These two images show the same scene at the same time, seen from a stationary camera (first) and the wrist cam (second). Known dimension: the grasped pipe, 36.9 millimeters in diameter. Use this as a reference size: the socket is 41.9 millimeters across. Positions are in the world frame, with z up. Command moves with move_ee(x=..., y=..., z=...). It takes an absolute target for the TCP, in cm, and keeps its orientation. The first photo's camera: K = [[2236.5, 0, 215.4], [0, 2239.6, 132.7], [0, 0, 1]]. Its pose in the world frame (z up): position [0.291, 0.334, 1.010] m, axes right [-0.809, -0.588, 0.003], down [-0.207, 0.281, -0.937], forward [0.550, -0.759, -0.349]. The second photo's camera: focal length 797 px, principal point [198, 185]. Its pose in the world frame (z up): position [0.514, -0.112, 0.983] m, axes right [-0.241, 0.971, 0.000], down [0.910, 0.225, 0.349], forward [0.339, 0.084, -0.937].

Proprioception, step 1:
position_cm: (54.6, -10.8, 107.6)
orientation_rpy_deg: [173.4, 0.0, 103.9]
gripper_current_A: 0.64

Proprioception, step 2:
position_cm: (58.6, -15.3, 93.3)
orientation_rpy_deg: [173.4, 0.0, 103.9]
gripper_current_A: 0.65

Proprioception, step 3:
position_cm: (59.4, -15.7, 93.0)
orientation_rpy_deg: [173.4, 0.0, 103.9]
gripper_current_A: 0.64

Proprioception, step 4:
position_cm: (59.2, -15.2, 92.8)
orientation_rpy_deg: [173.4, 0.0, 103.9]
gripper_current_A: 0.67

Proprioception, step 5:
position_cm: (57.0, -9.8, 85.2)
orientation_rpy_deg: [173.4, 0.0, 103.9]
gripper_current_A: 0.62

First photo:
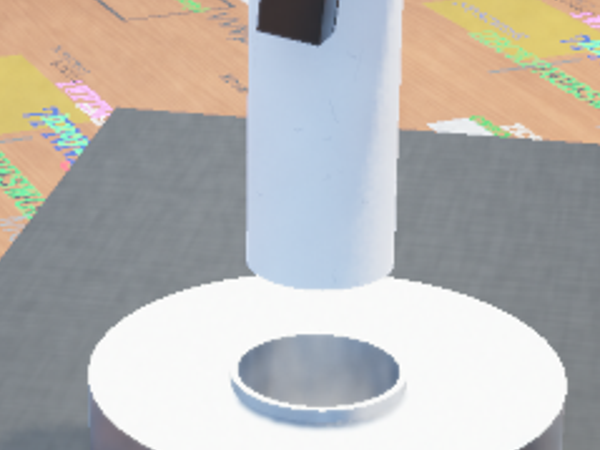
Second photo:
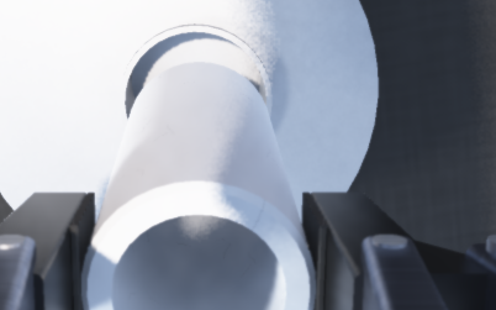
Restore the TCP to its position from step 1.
move_ee(x=54.6, y=-10.8, z=107.6)

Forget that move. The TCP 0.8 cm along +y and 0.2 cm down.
move_ee(x=57.0, y=-9.0, z=85.0)

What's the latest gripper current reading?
0.62 A
